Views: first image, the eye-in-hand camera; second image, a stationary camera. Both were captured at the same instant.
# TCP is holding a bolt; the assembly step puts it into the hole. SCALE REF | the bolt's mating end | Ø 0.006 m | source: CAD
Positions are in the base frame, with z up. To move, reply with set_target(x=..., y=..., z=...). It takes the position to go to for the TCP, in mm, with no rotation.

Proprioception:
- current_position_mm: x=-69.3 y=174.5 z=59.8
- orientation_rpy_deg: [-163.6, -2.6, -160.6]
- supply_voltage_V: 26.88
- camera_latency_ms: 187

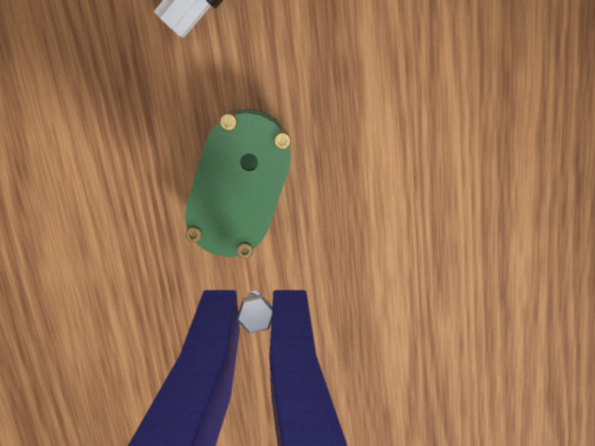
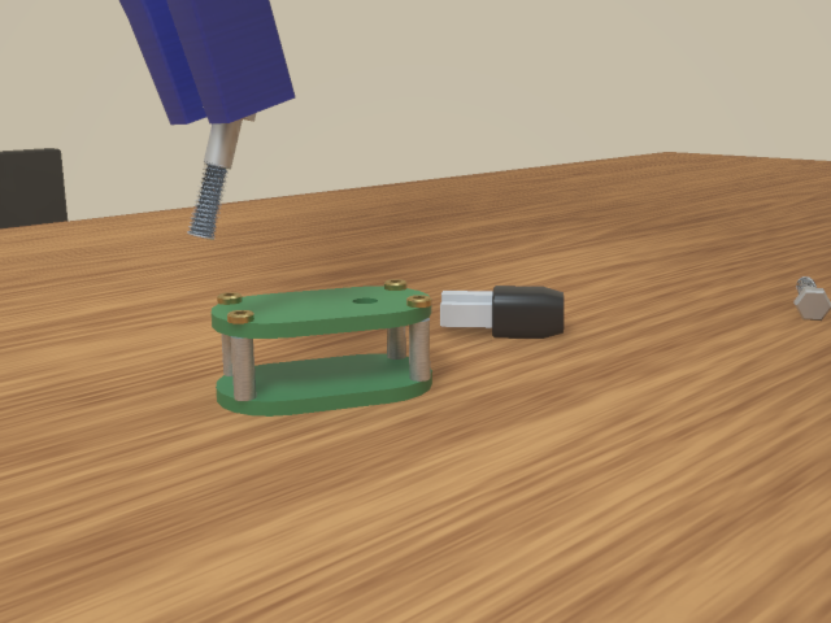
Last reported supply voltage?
26.88 V
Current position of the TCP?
x=-69.3 y=174.5 z=59.8
